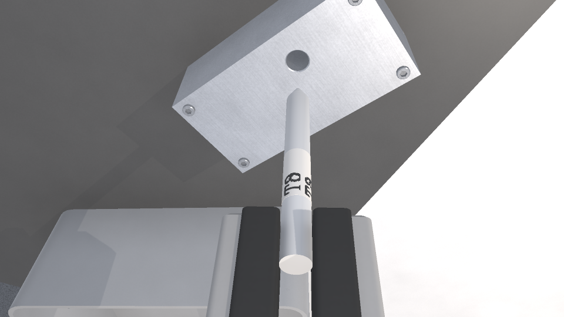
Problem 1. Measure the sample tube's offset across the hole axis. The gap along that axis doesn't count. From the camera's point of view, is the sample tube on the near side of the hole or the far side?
The far side.

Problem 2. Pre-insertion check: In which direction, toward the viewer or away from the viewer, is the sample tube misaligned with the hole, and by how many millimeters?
Away from the viewer, 1.0 mm

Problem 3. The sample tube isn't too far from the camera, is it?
Yes, it is.
